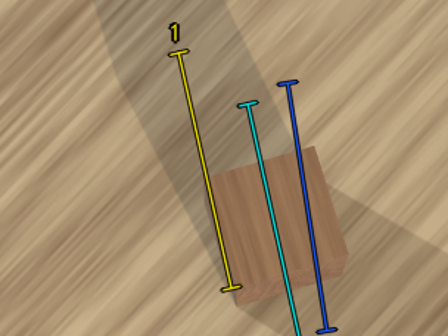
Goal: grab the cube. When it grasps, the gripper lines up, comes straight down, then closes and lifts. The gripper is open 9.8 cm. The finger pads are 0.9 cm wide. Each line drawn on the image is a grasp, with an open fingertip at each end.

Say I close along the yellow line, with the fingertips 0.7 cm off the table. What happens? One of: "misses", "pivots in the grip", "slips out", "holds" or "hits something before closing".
hits something before closing
